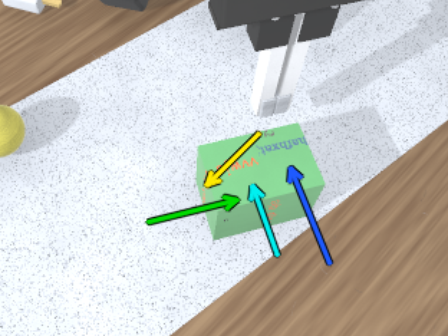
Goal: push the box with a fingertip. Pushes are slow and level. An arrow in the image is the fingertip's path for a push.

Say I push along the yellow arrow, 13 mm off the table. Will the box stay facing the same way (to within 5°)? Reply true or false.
false
